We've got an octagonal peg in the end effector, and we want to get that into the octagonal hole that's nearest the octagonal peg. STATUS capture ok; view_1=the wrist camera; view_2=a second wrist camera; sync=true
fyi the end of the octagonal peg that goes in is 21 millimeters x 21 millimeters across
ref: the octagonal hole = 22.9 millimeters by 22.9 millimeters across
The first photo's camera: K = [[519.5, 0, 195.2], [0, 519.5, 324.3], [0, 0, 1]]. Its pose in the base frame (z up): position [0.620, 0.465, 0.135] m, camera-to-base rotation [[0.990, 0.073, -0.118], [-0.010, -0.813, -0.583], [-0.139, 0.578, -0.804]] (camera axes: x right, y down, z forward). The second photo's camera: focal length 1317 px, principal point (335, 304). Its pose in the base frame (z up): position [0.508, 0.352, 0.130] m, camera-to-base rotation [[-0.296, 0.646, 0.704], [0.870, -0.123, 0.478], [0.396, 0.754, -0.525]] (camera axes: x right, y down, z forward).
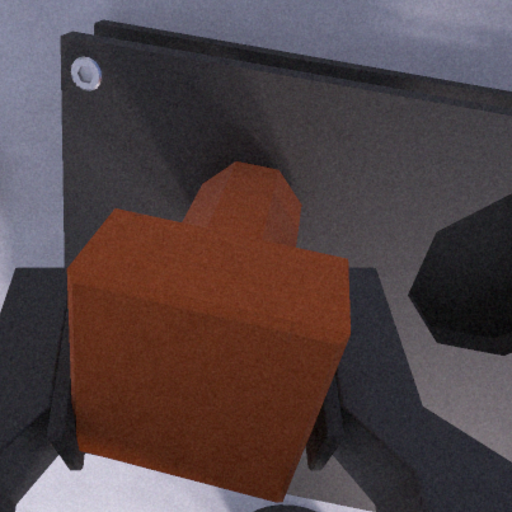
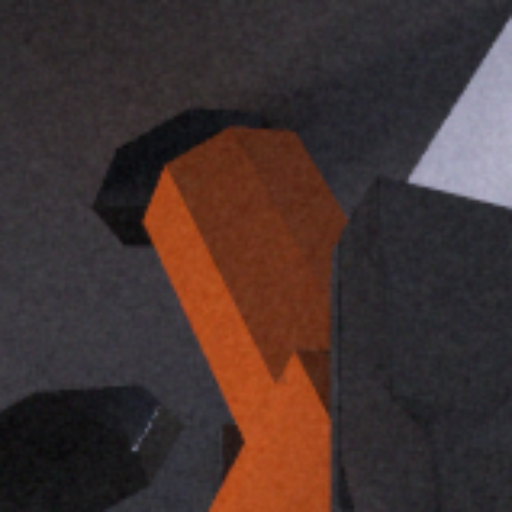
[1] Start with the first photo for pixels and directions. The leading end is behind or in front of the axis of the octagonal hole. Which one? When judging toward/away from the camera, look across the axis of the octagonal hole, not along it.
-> in front
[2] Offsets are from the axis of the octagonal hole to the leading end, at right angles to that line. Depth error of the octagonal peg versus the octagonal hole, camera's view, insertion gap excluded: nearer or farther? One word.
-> nearer
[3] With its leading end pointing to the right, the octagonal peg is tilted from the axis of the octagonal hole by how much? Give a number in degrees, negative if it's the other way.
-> 4
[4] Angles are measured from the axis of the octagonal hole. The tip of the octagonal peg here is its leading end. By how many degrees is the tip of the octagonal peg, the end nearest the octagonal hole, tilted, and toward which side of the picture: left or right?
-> 4° to the right
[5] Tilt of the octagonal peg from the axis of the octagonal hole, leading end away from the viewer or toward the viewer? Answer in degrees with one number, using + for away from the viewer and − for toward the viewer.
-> -2
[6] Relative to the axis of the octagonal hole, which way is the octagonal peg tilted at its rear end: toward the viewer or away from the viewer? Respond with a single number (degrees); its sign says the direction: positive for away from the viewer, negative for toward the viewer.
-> 2
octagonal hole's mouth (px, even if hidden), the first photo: (240, 230)
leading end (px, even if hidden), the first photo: (248, 211)
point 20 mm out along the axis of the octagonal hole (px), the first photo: (233, 276)
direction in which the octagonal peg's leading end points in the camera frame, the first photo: [0.21, -0.59, 0.78]
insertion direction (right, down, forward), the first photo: [0.14, -0.58, 0.80]
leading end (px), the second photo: (229, 192)
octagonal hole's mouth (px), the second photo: (191, 181)
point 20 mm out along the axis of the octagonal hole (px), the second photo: (251, 307)
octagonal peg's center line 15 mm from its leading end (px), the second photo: (275, 277)
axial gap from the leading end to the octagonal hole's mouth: 1.0 mm
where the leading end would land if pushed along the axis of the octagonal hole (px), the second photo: (227, 186)
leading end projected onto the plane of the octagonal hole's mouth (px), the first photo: (248, 209)
